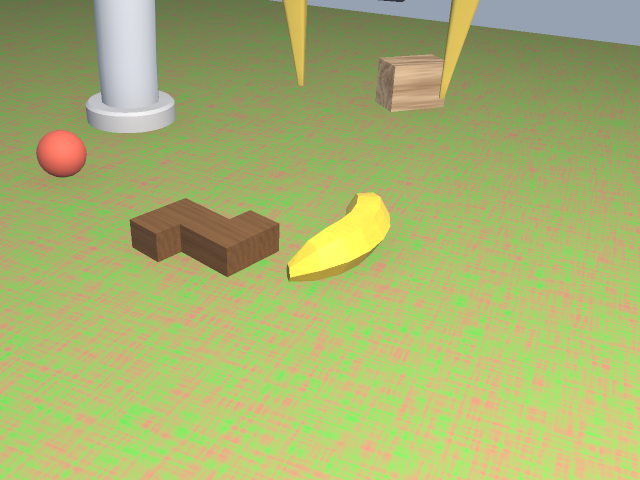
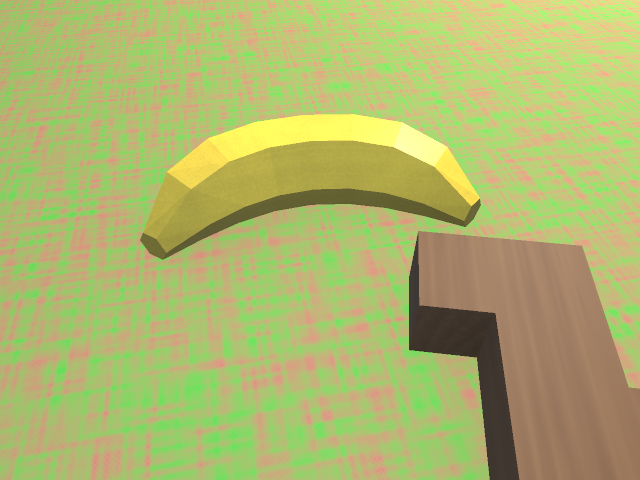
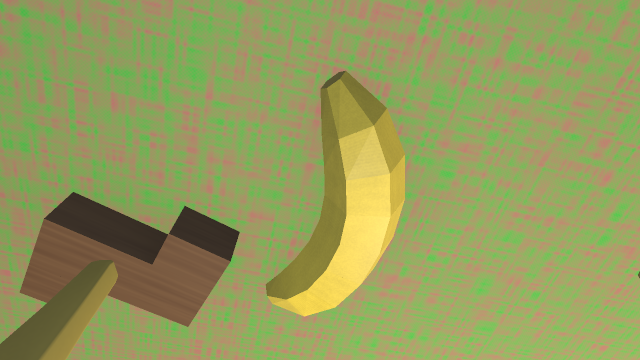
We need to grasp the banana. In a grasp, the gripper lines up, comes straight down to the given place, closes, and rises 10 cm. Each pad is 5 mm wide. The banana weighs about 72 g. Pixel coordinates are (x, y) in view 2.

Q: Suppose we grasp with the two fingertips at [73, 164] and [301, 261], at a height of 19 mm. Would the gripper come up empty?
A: Yes
